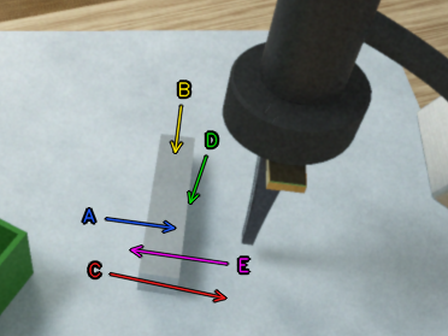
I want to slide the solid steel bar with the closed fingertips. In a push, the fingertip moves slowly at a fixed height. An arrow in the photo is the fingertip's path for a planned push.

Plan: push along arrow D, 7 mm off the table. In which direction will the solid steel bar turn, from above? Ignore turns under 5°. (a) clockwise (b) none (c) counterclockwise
b
